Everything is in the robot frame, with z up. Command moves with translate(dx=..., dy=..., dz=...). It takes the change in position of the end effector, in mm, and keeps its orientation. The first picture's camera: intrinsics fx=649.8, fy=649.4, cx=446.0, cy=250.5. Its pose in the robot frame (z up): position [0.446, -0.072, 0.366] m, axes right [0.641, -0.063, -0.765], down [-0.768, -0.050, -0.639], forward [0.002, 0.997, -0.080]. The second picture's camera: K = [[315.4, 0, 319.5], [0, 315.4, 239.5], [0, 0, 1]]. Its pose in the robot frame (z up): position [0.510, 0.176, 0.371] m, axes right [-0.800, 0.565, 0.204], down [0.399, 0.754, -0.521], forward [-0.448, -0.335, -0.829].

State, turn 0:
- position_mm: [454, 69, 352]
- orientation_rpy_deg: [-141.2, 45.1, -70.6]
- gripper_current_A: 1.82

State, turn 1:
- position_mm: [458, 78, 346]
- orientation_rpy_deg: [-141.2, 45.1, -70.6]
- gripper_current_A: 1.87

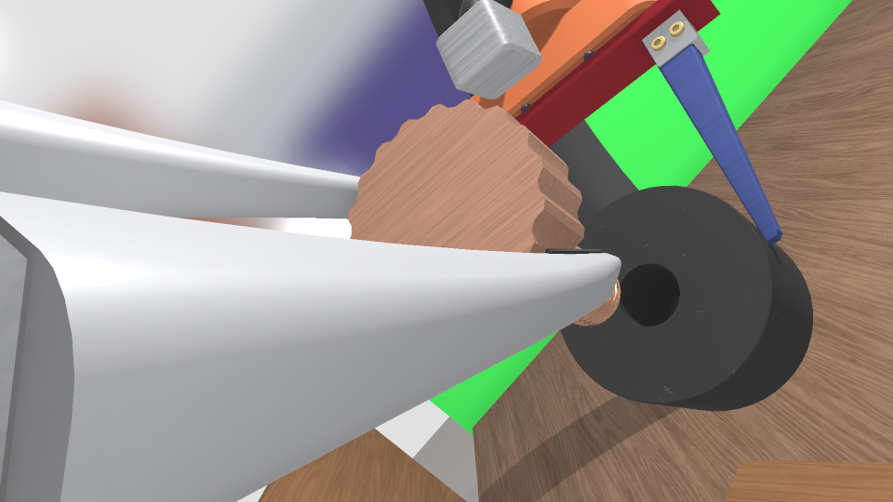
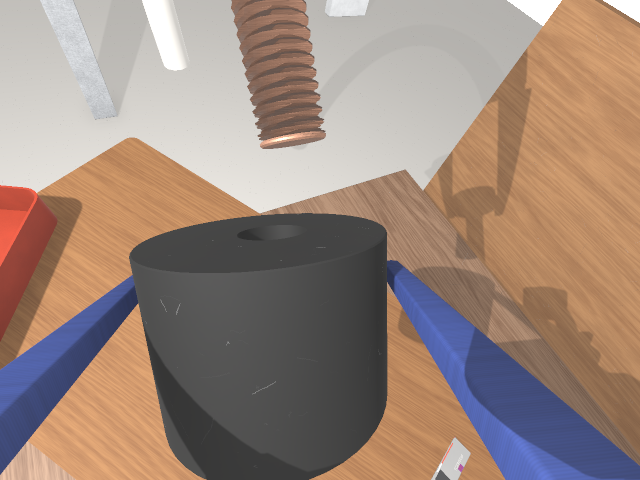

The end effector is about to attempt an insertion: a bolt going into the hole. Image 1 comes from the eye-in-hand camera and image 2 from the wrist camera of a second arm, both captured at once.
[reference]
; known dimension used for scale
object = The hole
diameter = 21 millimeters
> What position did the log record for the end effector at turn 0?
[454, 69, 352]

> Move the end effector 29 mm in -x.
translate(dx=-29, dy=0, dz=0)

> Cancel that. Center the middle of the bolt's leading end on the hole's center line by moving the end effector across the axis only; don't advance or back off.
translate(dx=7, dy=-4, dz=-1)

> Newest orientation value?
[-141.2, 45.1, -70.6]
